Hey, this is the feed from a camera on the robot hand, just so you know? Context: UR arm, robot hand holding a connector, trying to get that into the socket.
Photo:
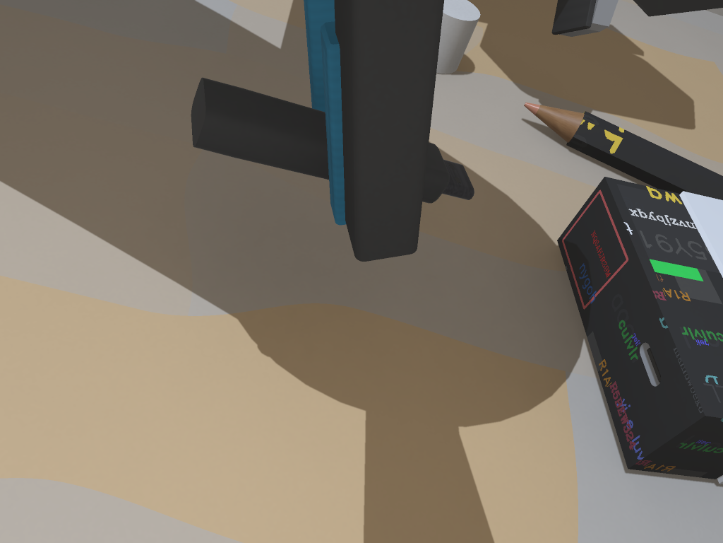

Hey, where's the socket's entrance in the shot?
x=650, y=364
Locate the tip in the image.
x=465, y=182
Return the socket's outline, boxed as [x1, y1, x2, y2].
[639, 343, 661, 386]
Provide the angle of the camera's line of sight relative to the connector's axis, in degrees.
54 degrees
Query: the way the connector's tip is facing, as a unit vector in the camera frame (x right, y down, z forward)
[0.88, 0.14, 0.46]
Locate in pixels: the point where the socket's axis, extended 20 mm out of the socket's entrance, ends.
x=547, y=347
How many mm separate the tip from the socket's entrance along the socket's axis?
35.4 mm
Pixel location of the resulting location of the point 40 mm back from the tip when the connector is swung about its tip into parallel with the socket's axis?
x=244, y=134
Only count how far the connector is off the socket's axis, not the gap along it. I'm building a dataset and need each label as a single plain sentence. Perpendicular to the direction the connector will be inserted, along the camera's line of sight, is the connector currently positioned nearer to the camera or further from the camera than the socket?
It is positioned further from the camera.
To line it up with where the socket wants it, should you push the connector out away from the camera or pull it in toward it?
Pull in
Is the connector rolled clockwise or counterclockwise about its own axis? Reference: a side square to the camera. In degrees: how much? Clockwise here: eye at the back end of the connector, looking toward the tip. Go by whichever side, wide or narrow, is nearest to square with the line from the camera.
clockwise, 35 degrees
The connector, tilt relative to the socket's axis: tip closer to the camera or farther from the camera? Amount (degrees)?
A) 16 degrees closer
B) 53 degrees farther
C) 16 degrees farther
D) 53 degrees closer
C
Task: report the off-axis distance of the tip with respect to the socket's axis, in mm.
28.5 mm
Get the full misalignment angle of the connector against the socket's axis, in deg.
16 degrees
